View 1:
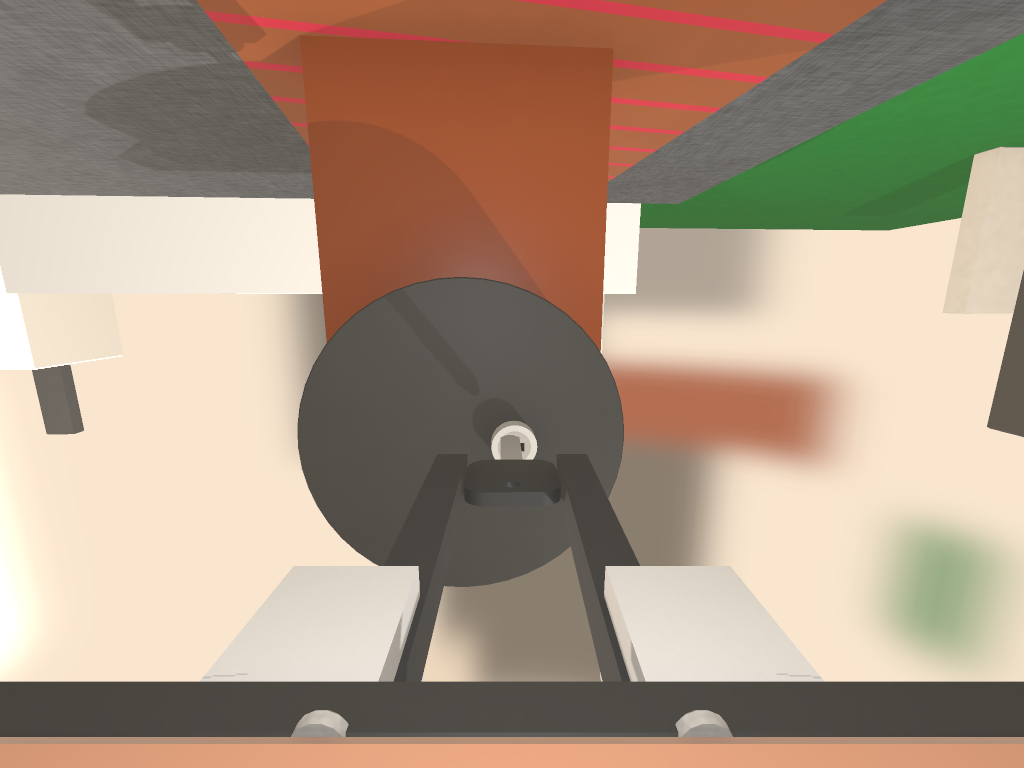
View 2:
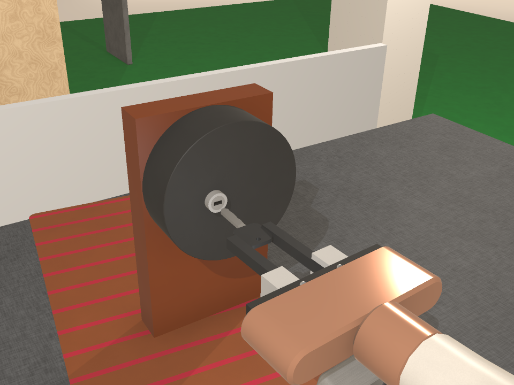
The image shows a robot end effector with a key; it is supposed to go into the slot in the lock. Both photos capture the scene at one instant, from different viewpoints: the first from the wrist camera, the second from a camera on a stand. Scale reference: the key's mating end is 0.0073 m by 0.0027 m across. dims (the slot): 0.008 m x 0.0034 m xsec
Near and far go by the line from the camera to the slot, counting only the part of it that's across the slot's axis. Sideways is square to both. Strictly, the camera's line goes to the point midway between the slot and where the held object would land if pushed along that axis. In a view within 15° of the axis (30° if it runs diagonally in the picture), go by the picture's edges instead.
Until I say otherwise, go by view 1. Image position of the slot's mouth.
x=514, y=447
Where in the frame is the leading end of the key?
x=509, y=438
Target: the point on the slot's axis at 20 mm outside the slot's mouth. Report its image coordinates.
x=518, y=467
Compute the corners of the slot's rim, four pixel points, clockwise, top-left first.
x=504, y=443, x=524, y=443, x=524, y=451, x=504, y=451
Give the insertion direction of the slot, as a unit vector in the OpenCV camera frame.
[-0.07, -0.20, 0.98]
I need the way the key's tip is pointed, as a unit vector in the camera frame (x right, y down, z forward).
[-0.02, -0.14, 0.99]
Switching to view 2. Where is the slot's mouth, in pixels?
x=217, y=203
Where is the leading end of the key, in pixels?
x=222, y=209
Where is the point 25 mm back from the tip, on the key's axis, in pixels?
x=239, y=224
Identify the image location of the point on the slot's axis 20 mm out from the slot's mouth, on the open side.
x=229, y=213
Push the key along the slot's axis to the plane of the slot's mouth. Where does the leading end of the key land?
x=220, y=207
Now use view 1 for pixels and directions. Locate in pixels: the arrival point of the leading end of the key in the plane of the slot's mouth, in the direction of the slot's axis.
x=509, y=435
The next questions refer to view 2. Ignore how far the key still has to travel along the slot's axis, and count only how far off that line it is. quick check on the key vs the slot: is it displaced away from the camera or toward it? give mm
away from the camera, 5.4 mm
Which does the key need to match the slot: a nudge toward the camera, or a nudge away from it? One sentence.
It needs a nudge toward the camera.
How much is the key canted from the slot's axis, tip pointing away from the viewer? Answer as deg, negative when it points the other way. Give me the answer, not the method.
-5
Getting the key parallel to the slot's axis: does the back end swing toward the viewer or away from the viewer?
toward
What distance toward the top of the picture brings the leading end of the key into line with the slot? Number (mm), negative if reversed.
1.7
